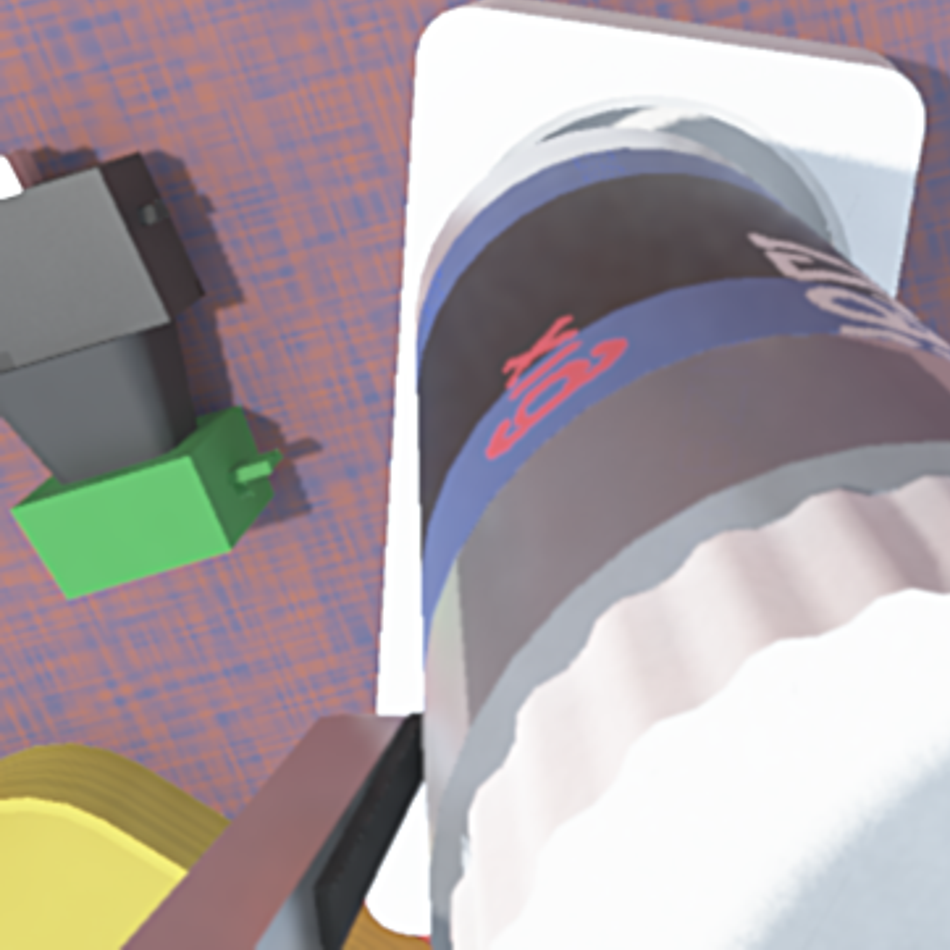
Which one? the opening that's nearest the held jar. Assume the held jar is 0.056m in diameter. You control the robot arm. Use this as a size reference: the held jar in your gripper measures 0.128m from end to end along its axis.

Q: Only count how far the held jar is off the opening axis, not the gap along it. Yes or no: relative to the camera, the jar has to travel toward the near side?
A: Yes
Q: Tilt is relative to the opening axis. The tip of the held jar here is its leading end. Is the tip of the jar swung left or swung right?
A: It's swung left.
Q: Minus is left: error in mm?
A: -4.6 mm
